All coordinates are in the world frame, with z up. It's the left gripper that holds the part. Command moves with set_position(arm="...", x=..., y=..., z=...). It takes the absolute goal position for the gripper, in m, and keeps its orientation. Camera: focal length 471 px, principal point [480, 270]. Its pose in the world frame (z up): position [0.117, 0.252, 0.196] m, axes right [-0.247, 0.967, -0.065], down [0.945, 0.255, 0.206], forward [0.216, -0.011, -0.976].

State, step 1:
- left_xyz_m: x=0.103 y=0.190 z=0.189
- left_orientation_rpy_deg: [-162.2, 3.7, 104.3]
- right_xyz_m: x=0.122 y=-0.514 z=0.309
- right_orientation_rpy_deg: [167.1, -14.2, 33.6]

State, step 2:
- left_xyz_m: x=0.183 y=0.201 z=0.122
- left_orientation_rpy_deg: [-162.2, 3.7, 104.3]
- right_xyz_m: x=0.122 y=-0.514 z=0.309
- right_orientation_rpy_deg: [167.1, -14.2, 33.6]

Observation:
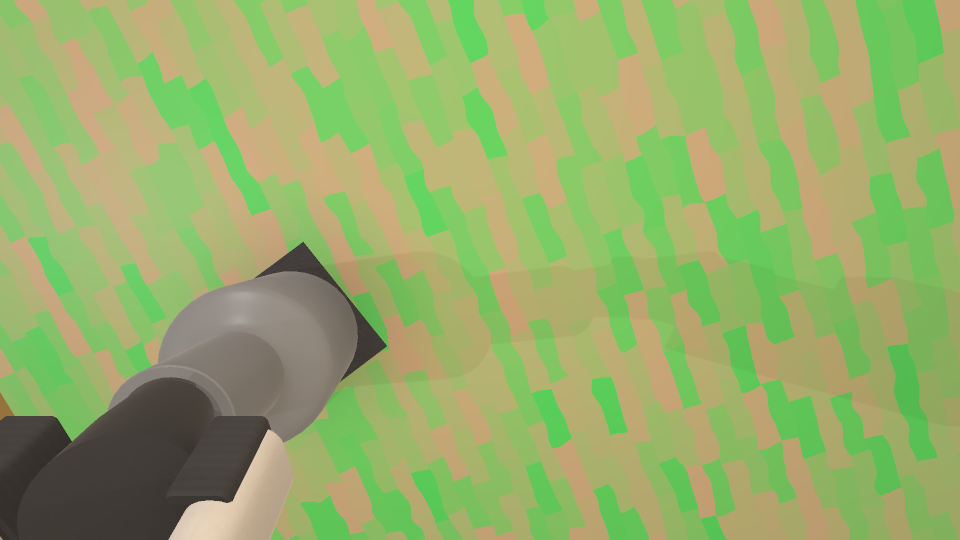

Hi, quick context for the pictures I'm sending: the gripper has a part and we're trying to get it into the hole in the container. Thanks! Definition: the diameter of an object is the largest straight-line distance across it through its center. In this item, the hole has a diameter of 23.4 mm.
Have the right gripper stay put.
set_position(arm="right", x=0.122, y=-0.514, z=0.309)
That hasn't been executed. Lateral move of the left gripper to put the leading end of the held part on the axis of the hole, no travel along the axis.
set_position(arm="left", x=0.186, y=0.200, z=0.123)
